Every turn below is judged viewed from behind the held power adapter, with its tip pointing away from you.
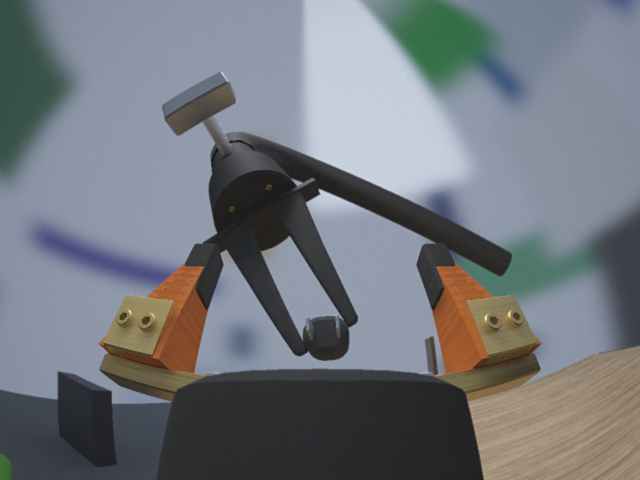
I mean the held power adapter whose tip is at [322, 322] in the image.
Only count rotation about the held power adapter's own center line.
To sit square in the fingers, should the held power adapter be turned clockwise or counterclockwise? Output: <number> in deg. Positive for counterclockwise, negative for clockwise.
-27
